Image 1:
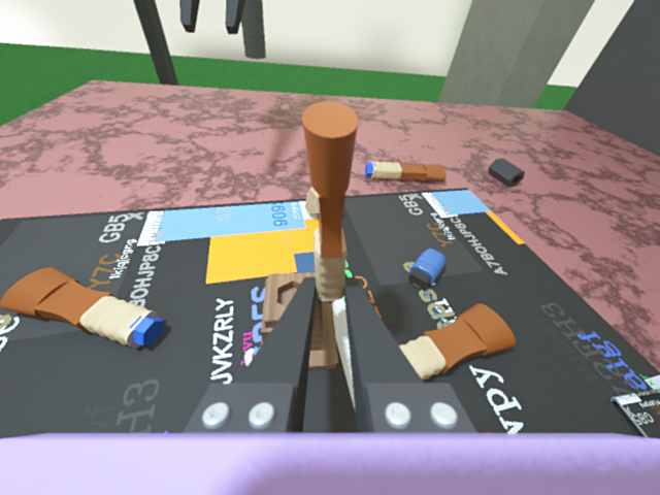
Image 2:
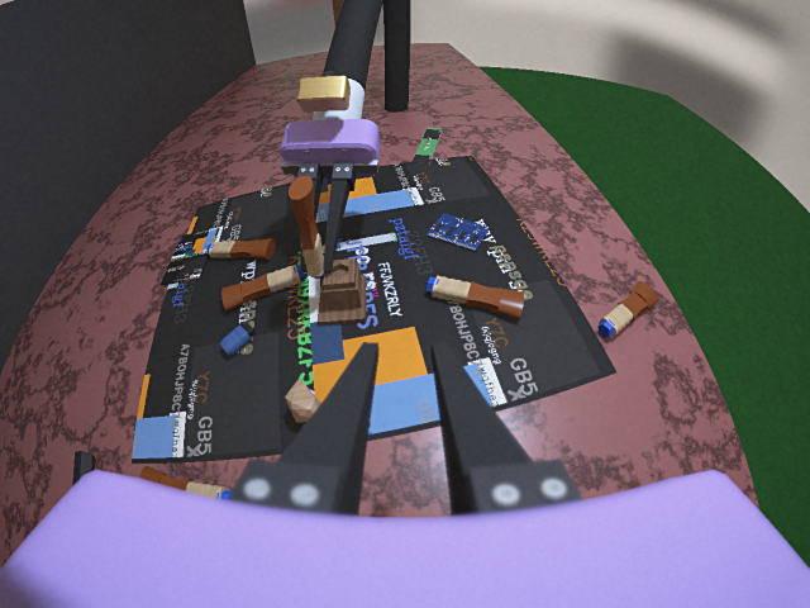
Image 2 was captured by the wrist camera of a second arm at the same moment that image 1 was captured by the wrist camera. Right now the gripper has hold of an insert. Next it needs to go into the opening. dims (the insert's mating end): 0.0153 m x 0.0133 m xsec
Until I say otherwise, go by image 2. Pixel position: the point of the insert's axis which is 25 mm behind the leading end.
(312, 251)
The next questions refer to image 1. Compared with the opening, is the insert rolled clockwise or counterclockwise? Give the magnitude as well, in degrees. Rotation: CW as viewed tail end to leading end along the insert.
2° clockwise
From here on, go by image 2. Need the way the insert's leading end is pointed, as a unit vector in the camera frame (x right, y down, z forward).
[-0.04, 0.62, 0.78]
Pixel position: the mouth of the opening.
(339, 270)
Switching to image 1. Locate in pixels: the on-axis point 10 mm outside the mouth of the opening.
(292, 282)
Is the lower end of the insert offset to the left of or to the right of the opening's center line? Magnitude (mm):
19 mm right
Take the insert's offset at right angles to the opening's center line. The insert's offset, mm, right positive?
19 mm
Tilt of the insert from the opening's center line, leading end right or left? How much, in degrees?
5° right
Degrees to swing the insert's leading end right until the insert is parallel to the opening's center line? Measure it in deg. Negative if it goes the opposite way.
-5
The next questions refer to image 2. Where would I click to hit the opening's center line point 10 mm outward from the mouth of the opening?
(337, 262)
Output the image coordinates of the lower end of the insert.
(317, 272)
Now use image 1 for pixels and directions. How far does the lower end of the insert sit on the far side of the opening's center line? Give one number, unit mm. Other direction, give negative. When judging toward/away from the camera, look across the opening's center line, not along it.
+2
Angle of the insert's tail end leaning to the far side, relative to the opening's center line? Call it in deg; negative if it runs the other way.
+1
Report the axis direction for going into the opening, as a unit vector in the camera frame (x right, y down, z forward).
[-0.08, 0.70, 0.71]
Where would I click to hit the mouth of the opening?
(292, 294)
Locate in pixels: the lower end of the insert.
(329, 291)
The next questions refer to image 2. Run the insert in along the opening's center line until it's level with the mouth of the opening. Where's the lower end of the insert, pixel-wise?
(317, 273)
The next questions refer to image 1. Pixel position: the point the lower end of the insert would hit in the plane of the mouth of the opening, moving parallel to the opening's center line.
(329, 292)
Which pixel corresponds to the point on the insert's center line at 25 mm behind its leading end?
(329, 258)
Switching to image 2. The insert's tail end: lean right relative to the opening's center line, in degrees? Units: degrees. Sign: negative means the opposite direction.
+4
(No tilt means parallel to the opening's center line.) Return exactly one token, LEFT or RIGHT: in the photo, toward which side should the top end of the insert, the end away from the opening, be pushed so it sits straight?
LEFT
